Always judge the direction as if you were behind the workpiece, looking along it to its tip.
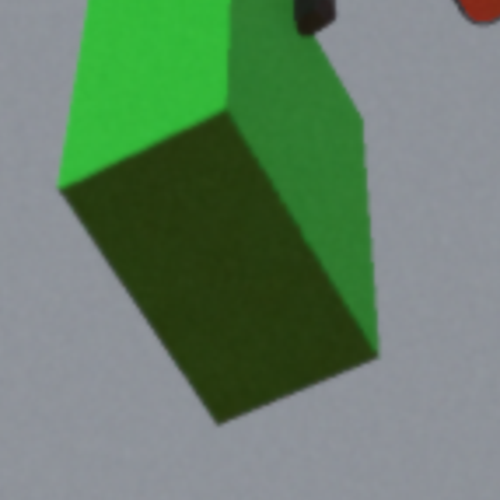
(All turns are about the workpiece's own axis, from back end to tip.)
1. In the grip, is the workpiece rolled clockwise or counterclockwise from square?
counterclockwise
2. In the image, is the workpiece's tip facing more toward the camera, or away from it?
toward
